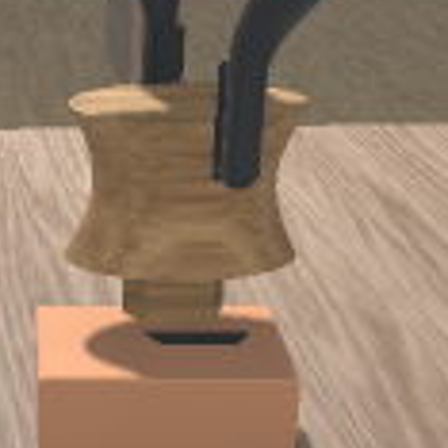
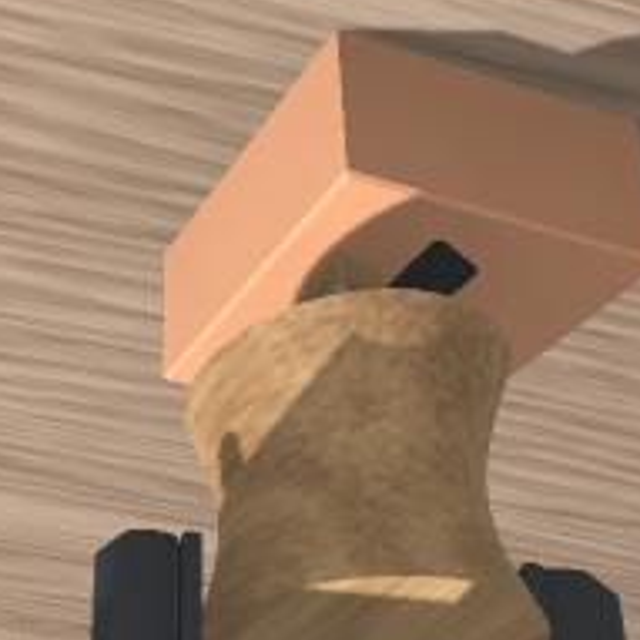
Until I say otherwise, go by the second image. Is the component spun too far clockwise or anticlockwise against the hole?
anticlockwise

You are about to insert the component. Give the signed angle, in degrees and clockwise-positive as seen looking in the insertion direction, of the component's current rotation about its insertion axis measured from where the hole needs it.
-7.5°

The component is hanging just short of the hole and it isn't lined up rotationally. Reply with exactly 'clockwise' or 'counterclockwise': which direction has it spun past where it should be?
counterclockwise

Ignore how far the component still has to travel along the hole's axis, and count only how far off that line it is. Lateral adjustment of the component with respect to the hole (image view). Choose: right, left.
Right
